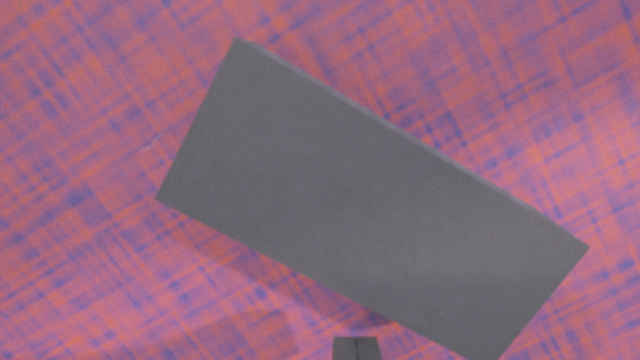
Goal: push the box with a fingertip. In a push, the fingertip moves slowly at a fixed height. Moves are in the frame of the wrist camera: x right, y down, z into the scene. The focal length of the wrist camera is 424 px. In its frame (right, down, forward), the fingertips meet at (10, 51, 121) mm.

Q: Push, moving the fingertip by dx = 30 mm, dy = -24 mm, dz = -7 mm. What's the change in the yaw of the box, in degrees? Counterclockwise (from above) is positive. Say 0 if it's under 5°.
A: 27
